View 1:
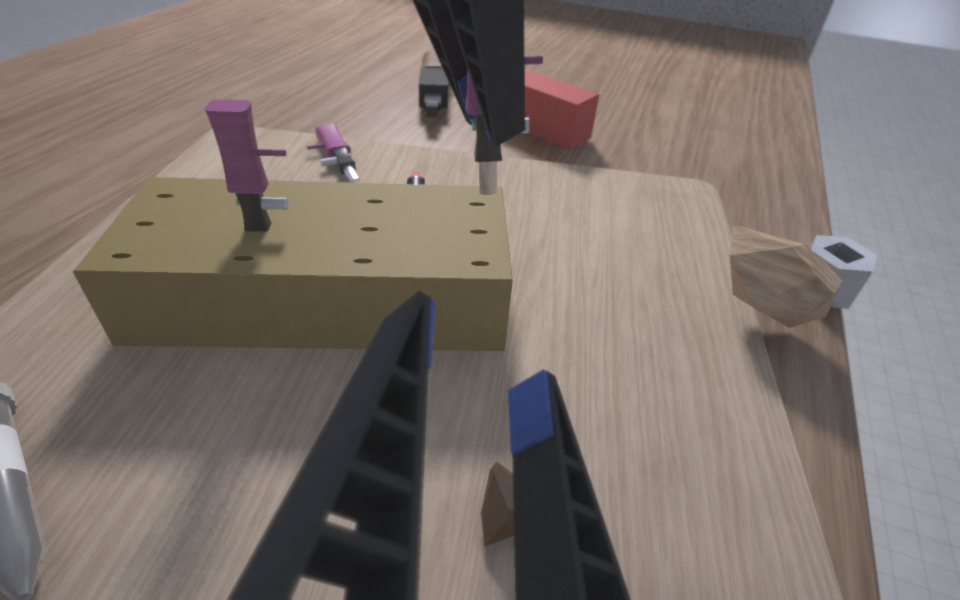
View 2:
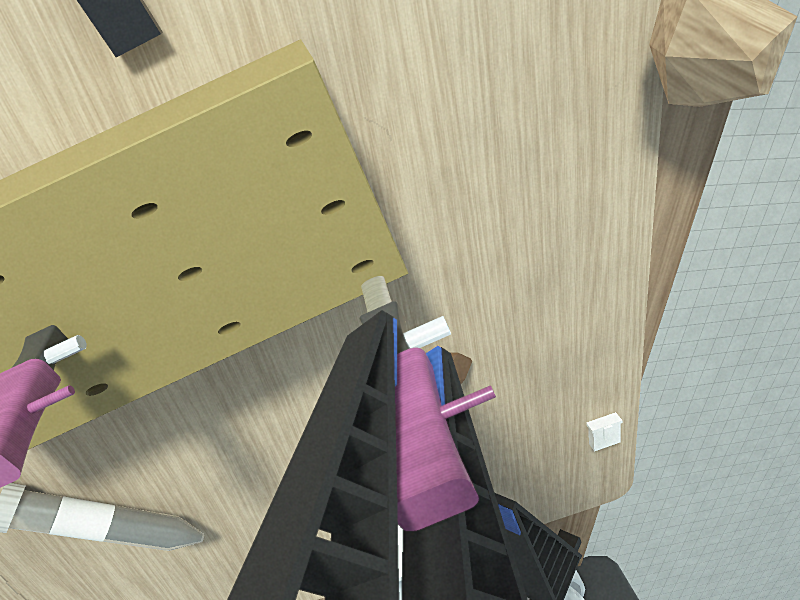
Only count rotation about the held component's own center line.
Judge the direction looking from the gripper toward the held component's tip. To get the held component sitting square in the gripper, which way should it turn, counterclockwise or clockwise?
counterclockwise
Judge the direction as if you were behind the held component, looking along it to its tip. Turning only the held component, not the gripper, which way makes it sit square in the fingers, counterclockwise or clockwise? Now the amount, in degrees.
25 deg counterclockwise
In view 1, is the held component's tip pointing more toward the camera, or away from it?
away
